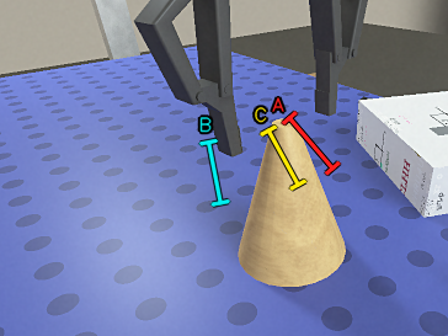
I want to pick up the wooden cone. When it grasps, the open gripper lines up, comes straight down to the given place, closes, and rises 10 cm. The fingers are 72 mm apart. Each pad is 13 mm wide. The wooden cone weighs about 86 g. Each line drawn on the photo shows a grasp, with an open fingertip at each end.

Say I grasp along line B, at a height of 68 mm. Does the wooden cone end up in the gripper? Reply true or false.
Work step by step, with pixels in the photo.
Open fingertips: (208, 142) and (220, 202)
Way in: clear.
Between the pads: nothing. They close 21 mm to the side of it.
Answer: false
